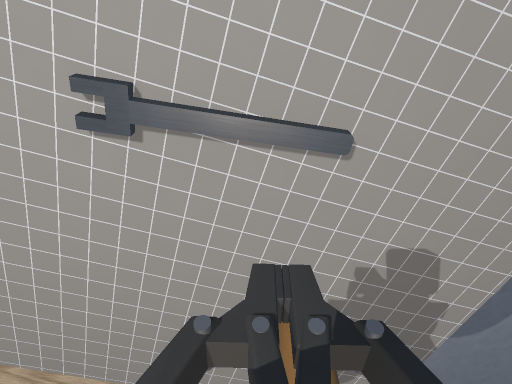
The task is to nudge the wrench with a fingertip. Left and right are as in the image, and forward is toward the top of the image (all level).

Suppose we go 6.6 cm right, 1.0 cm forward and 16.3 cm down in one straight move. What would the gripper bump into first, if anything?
Nothing
